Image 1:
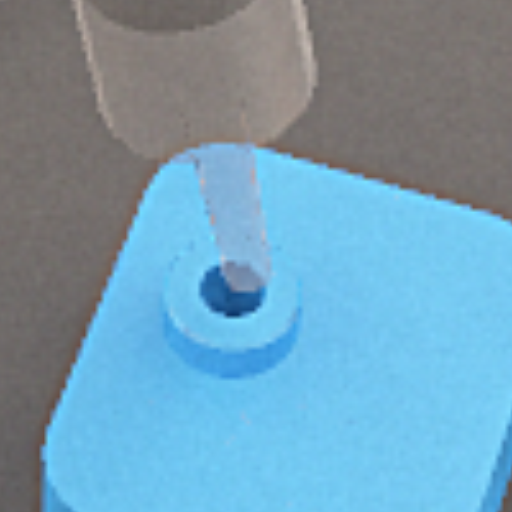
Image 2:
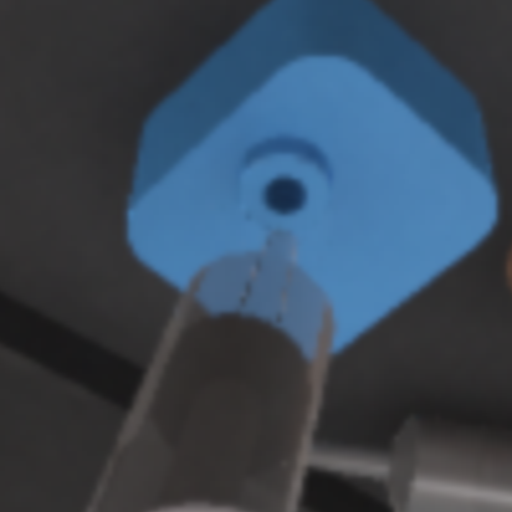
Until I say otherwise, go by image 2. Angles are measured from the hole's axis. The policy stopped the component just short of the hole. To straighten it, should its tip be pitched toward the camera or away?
Its tip should be pitched toward the camera.
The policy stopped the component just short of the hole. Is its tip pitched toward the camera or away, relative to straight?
Its tip is pitched away from the camera.
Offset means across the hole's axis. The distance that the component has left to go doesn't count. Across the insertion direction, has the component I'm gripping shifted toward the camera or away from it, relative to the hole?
It has shifted away from the camera.
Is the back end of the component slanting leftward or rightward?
It slants leftward.
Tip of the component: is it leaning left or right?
Right.
